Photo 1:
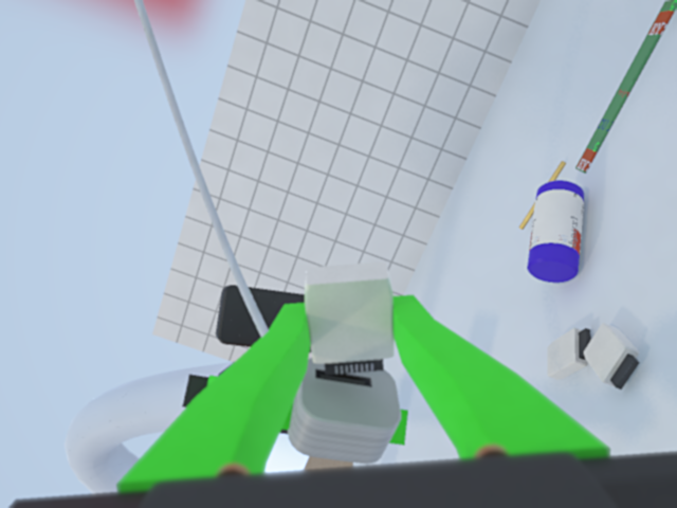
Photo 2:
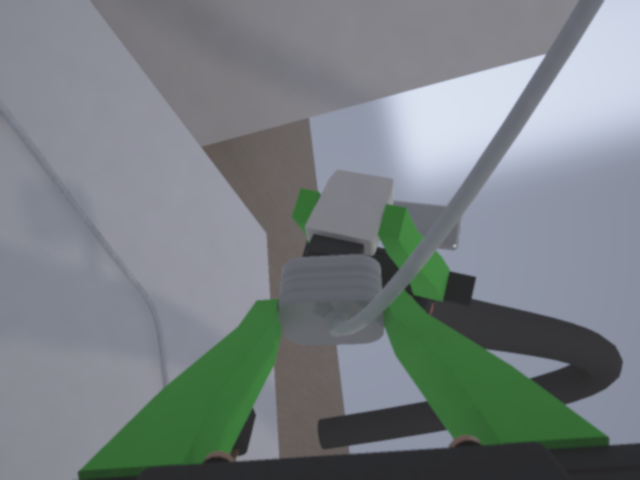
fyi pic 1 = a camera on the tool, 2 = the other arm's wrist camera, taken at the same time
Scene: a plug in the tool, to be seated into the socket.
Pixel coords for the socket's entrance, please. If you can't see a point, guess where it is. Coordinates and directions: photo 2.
(337, 270)
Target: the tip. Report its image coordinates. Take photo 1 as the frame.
(354, 369)
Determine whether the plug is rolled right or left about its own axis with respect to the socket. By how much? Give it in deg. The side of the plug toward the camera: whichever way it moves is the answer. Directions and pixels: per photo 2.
0 deg
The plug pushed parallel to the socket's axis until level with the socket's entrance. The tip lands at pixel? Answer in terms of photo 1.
(350, 379)
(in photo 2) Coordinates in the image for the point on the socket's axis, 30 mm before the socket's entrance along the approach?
(338, 208)
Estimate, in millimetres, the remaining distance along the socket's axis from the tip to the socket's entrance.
5 mm
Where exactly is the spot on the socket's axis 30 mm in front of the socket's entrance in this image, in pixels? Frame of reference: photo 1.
(368, 314)
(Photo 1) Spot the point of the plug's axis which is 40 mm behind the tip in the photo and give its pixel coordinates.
(346, 274)
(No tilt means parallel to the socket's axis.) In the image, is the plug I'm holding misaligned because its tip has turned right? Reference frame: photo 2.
No
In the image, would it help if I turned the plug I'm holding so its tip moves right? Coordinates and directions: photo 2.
Yes
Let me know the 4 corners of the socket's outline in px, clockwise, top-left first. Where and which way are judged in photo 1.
(315, 368), (371, 377), (372, 387), (315, 378)
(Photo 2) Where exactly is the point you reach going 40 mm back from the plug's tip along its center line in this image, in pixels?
(364, 182)
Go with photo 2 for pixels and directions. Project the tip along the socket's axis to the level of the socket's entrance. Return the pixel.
(331, 270)
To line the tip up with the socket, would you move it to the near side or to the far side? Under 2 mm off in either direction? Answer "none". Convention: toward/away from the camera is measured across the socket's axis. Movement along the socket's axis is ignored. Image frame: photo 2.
none
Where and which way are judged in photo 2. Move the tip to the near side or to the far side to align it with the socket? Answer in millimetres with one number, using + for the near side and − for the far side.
0
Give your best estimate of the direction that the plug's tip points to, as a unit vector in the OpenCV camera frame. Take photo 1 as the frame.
[0.07, 0.83, 0.55]
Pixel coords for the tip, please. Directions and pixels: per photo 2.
(331, 258)
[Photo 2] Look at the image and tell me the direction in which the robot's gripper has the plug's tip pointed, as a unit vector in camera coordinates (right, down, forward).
[-0.35, 0.76, -0.55]
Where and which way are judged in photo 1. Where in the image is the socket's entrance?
(343, 378)
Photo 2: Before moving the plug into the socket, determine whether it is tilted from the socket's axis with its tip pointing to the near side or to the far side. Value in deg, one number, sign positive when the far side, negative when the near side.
3
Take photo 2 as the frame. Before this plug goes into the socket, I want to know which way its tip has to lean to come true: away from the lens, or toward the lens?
Toward the lens
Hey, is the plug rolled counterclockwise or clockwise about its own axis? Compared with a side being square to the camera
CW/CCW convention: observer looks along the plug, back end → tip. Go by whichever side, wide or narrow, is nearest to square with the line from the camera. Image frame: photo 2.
Clockwise
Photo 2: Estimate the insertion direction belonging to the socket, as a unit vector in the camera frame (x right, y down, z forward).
[-0.03, 0.77, -0.64]
